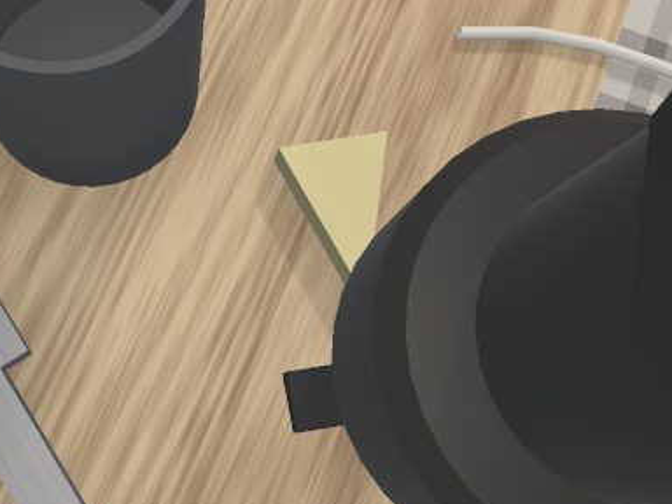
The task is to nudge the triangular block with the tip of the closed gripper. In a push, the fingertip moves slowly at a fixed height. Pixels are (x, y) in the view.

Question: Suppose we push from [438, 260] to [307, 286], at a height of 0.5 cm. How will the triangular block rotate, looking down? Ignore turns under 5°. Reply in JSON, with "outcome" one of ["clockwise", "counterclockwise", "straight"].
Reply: {"outcome": "clockwise"}

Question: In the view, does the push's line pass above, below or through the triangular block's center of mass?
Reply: Below it

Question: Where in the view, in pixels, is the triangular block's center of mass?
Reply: [340, 197]

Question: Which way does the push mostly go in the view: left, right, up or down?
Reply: left
